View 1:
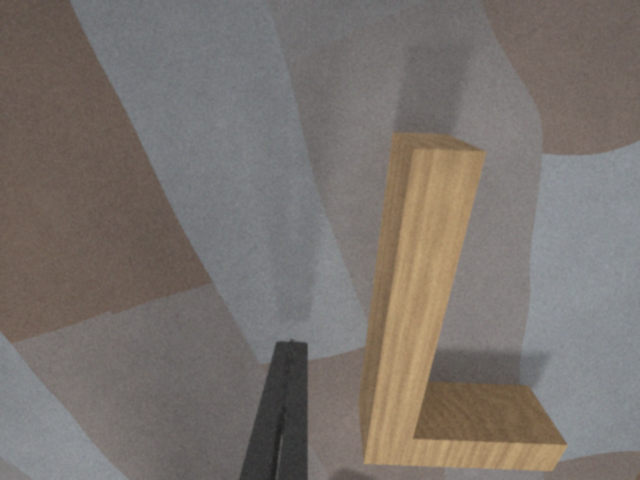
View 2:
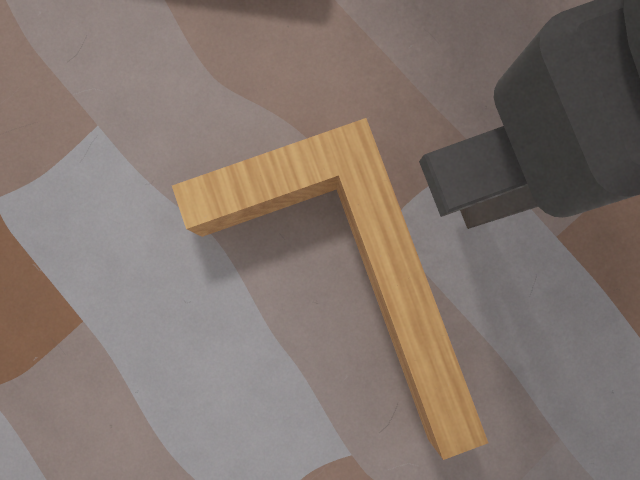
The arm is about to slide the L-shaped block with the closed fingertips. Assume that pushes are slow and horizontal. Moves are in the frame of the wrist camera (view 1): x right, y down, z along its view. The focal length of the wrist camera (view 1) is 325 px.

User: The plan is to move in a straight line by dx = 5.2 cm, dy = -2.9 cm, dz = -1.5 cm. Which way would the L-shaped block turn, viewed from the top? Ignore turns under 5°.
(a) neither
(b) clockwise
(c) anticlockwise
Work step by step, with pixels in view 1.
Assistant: The push goes from (292, 352) to (436, 284).
In view 1, it goes mostly right.
The center of mass is at (425, 358).
The push's line passes above the center of mass.
Pushing right, above the center of mass, turns it clockwise.
Answer: b

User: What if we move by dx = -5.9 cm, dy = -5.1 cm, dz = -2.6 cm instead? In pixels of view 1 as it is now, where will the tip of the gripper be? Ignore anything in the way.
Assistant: (100, 218)

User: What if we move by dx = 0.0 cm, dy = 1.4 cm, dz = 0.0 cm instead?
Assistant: (292, 387)

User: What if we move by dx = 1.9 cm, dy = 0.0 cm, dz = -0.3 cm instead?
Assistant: (340, 355)
